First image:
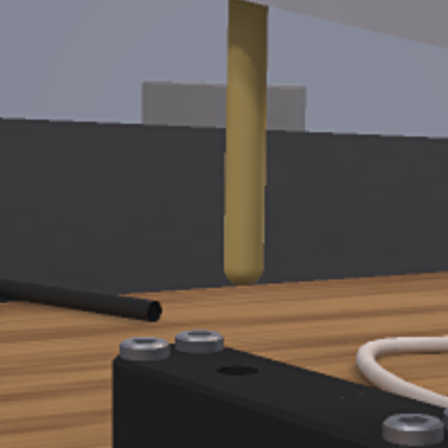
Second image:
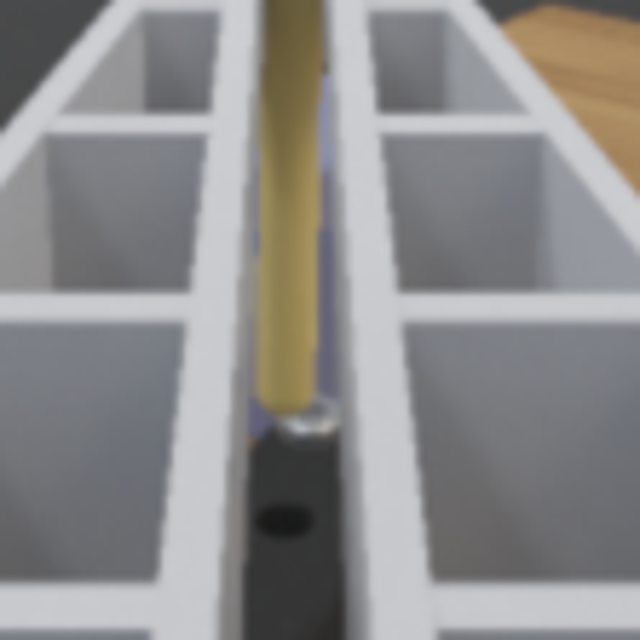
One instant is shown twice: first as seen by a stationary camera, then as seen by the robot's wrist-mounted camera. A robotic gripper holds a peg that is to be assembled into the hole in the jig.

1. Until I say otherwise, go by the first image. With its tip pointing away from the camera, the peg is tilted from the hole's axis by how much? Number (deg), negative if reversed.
-1

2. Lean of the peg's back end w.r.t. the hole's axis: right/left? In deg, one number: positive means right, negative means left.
1

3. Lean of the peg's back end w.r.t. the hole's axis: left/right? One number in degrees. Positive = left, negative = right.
-1

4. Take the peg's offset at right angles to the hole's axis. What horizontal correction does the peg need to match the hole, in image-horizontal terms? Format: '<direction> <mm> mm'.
left 0.6 mm

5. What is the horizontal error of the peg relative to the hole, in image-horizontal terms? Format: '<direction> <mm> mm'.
right 0.6 mm
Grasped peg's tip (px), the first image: [243, 285]
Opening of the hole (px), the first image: [237, 370]
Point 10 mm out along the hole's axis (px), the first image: [237, 285]
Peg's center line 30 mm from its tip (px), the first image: [247, 25]
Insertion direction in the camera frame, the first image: [-0.01, 1.00, 0.10]
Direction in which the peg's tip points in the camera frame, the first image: [-0.02, 1.00, 0.07]
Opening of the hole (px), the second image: [284, 521]
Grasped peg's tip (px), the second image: [284, 413]
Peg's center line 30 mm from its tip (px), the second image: [291, 52]
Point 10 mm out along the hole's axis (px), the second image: [283, 409]
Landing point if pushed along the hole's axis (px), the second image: [286, 525]
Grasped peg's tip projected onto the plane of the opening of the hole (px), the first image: [242, 371]

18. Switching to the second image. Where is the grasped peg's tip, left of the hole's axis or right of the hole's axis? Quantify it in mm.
Right, 0.1 mm
